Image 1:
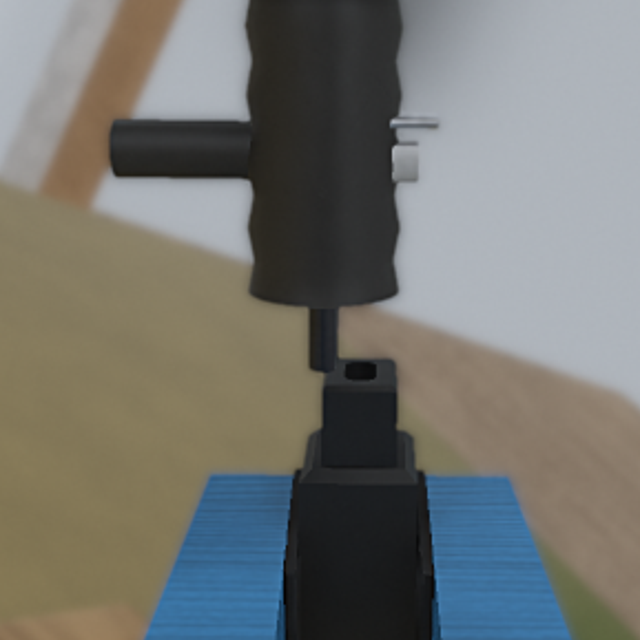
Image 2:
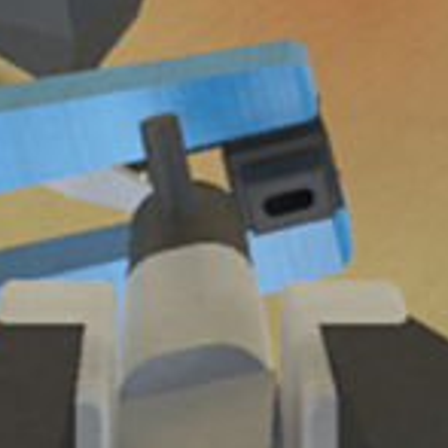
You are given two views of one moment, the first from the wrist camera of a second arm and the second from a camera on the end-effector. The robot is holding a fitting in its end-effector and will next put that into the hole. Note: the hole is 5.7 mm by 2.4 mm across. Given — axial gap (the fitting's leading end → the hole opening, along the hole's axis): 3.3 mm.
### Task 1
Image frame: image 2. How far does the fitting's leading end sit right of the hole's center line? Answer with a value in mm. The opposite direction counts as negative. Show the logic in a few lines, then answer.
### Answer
Leading end at [186, 214], hole at [289, 202]
Gap along the axis ≈ 3.3 mm
Pushed straight in, it lands at [186, 204]
Its miss has a component of 102.2 px left
Scale that way ≈ 9.5 px/mm
Offset = 102.2 / 9.5 = 10.8 mm
So: -10.8
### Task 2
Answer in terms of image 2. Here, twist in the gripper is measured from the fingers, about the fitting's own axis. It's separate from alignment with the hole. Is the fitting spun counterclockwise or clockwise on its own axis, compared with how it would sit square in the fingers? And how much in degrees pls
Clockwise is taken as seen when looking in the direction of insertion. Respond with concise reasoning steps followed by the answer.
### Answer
Across its leading end, its midline runs from [162, 219] to [211, 209]
Square in the fingers, that would run from [161, 214] to [211, 214]
So it's rolled about 12° counterclockwise
So: 12 degrees counterclockwise
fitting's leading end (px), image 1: [323, 363]
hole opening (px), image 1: [360, 370]
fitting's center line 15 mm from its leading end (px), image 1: [324, 141]
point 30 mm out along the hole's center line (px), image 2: [317, 308]
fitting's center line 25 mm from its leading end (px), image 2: [191, 303]
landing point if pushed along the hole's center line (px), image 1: [323, 409]
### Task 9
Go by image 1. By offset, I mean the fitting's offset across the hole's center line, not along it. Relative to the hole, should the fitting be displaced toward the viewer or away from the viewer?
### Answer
Away from the viewer
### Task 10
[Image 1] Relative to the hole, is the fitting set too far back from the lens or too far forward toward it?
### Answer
Too far forward toward the lens, 10.5 mm.
